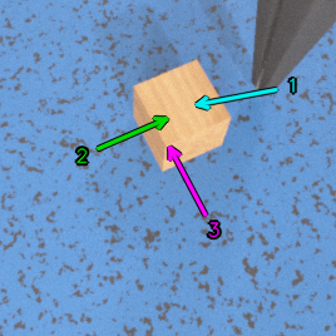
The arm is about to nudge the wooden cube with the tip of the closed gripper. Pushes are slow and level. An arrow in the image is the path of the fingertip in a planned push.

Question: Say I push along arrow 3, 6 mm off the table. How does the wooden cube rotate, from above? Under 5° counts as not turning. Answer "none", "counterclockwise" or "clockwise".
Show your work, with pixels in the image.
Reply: The push goes from (205, 214) to (170, 147).
In the image, it goes mostly up.
The center of mass is at (179, 116). Projected to the push's height, it's at (177, 124).
The push's line passes left of the center of mass.
Pushing up, left of the center of mass, turns it clockwise.
Answer: clockwise
